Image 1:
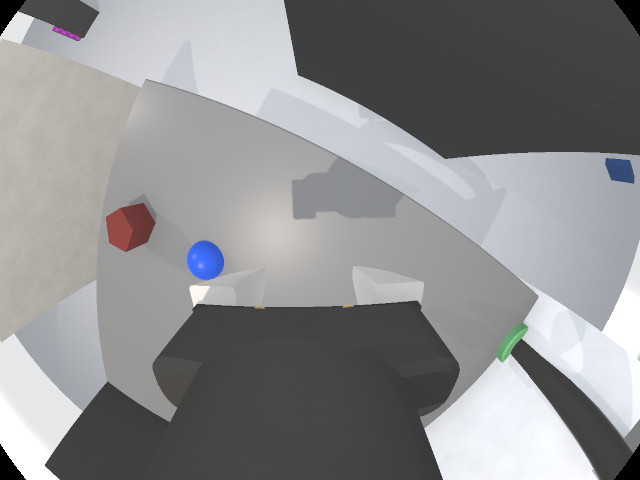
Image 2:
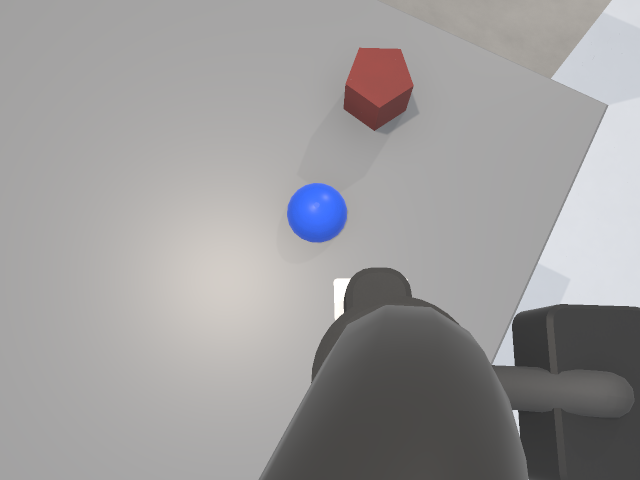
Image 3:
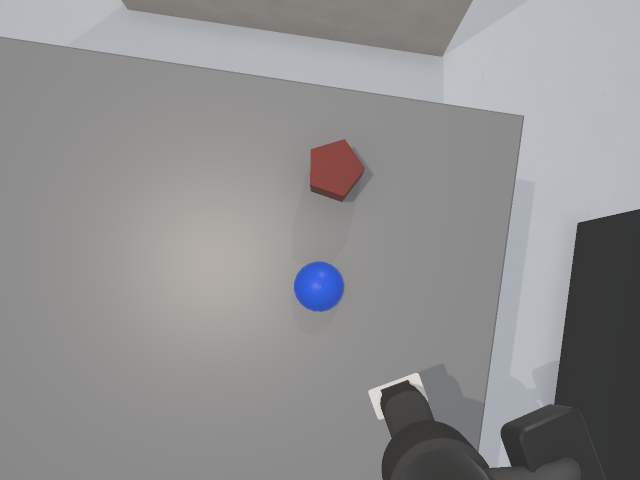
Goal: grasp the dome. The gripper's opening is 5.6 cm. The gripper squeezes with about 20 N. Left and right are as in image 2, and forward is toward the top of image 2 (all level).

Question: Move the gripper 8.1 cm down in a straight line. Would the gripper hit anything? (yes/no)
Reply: no
